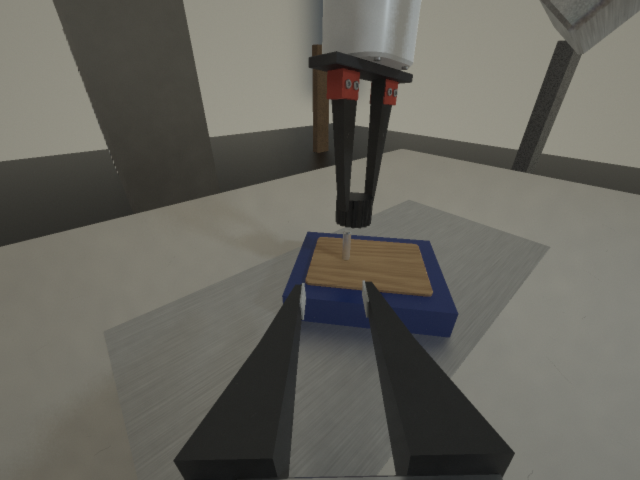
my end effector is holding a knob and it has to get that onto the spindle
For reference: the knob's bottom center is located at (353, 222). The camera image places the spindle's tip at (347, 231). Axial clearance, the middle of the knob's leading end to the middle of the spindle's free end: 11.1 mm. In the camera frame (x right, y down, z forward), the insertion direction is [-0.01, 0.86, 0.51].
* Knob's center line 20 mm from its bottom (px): (354, 200)
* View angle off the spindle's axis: 62°
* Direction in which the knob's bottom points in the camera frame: [-0.03, 0.92, 0.39]
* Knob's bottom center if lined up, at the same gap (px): (348, 220)
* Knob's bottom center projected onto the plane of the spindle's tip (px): (352, 233)
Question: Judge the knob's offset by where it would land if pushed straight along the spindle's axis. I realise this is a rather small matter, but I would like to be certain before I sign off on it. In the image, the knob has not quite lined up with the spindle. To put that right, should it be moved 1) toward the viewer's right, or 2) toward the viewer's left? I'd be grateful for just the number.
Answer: 2
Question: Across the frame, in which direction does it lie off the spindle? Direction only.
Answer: right
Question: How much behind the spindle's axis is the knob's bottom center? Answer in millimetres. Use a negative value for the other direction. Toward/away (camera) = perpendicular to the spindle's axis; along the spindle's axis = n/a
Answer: -3.4
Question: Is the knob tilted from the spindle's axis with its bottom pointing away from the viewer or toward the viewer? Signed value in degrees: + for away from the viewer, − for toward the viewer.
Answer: -8
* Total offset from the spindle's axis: 5.6 mm
